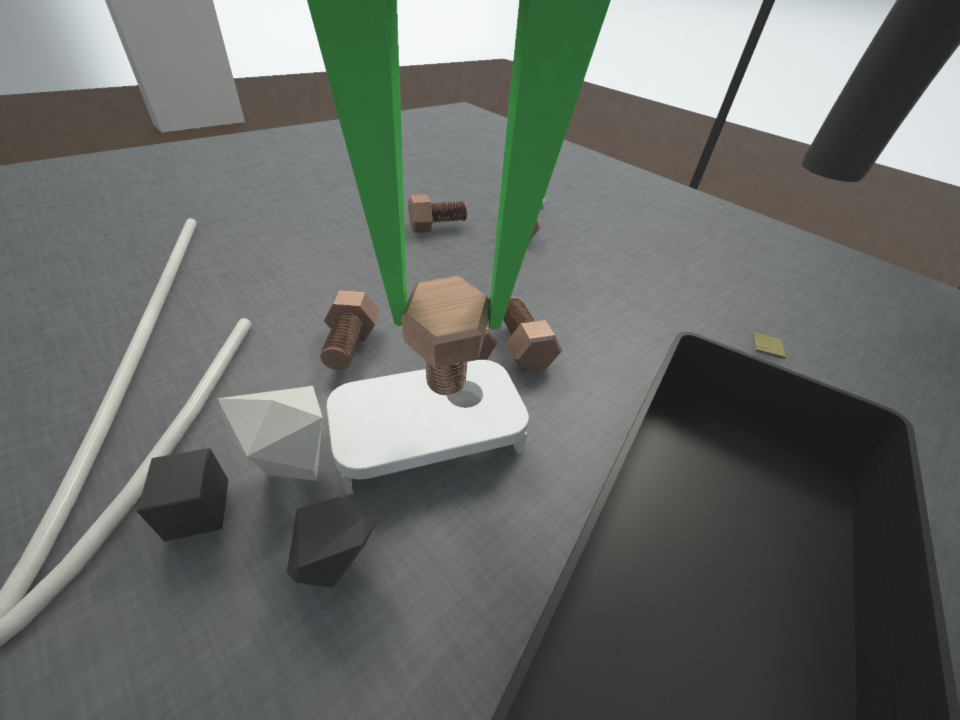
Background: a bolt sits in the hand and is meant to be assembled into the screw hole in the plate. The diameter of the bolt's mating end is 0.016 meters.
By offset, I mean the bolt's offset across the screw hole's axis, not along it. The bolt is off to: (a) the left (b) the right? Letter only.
a
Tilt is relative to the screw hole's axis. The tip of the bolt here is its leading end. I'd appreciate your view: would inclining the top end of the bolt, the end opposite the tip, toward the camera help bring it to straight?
No
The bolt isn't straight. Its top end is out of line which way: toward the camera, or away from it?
toward
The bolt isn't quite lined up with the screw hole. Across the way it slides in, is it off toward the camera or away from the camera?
toward
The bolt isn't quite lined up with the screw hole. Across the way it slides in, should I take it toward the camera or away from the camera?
away
